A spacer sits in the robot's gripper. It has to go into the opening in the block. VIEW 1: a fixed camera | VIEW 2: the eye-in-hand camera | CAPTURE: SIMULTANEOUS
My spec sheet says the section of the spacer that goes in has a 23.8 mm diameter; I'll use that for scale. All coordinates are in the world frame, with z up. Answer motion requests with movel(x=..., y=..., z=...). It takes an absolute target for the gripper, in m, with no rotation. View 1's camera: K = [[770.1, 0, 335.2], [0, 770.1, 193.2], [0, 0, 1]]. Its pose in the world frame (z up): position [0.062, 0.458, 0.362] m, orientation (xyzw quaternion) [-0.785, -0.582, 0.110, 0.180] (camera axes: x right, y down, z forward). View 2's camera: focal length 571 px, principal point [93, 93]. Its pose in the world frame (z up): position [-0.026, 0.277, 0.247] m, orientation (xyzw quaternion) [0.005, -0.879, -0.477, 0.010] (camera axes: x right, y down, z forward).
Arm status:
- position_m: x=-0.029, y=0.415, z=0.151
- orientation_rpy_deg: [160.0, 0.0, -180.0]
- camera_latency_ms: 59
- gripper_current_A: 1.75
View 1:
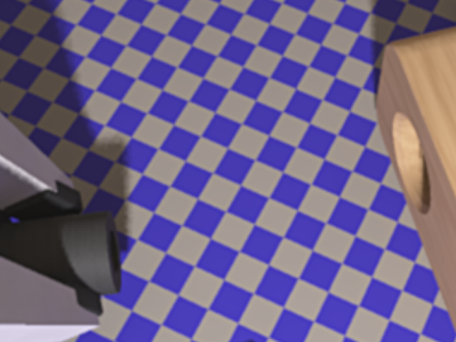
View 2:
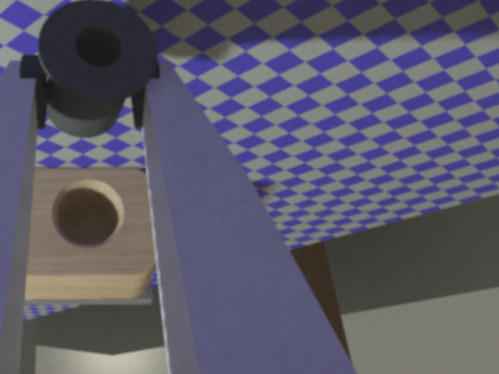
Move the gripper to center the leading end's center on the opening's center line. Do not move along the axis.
movel(x=-0.032, y=0.415, z=0.151)
